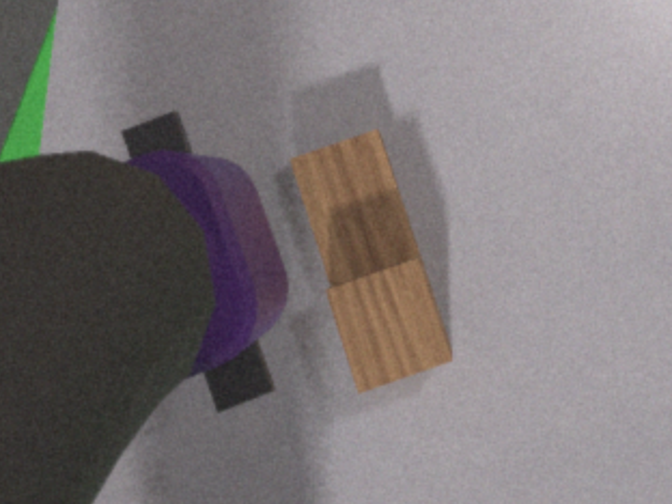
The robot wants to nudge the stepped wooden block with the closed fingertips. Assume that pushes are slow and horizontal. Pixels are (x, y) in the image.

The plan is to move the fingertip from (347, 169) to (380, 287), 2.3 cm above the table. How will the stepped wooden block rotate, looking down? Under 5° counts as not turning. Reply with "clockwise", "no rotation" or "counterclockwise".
no rotation
